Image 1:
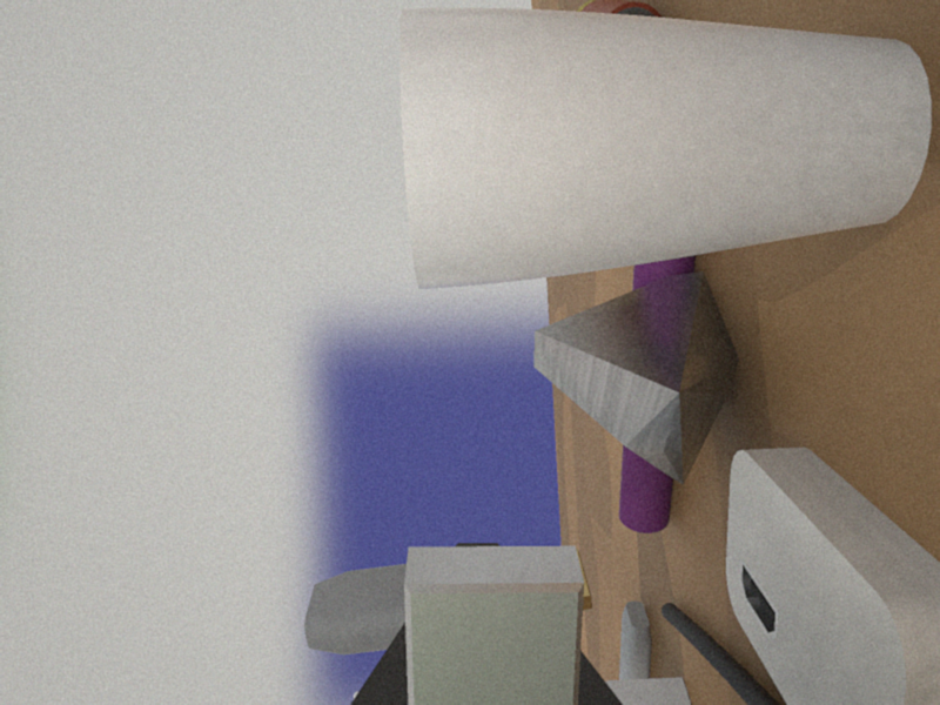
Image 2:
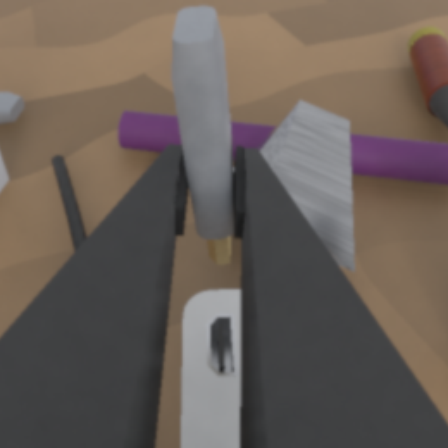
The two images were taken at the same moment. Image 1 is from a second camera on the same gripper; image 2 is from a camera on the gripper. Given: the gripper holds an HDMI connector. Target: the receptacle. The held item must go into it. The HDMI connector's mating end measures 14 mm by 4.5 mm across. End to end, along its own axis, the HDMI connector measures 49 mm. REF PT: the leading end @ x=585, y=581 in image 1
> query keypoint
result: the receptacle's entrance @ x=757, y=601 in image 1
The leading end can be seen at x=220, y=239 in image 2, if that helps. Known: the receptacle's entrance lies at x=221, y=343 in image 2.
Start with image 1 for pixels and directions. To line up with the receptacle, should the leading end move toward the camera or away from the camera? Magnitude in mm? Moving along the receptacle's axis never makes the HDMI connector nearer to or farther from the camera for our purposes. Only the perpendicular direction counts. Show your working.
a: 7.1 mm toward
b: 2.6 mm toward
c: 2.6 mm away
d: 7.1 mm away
Image 1: leading end at x=585, y=581, receptacle at x=757, y=601
Image 2: leading end at x=220, y=239, receptacle at x=221, y=343
Let g be the gap along the axis, d the offset away from image 1's camera, and s the offset downward in image 1
s ≈ -4.4 mm
In image 1 it looks 28.3 mm out along the axis: 0.95 g + 0.32 d + 0.01 s = 28.3
In image 2 it looks -0.6 mm across the axis (right is positive): -0.59 d - 0.81 s = -0.6
Solving: g = 27.5 mm, d = 7.1 mm
Answer: a
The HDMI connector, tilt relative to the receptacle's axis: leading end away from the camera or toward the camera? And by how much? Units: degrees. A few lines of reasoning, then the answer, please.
If it were straight, the HDMI connector would be seen about 83° from end-on
It's seen about 85° from end-on
Its tail end leans 85 - 83 = 2° away from the camera, so its leading end points toward the camera
Answer: 2° toward
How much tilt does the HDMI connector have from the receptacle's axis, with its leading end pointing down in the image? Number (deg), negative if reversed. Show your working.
Leading end at x=585, y=581
30 mm back along its center line: x=418, y=602
If it were straight, that would be at x=417, y=589
The difference has a component of 13.3 px down in the image
At about 5.88 px/mm, that's 13.3 / 5.88 = 2.3 mm
Its tail end leans asin(2.3 / 30) = 4° that way, so its leading end points up in the image
Answer: -4
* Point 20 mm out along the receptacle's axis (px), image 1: x=638, y=606
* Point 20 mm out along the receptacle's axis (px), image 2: x=222, y=292
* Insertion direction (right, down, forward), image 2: [-0.01, 0.77, 0.64]
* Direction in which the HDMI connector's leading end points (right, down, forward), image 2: [0.07, 0.76, 0.64]
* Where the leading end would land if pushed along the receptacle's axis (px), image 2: x=219, y=313
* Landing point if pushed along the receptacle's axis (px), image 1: x=740, y=575
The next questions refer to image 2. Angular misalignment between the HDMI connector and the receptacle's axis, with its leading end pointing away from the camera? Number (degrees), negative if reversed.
0
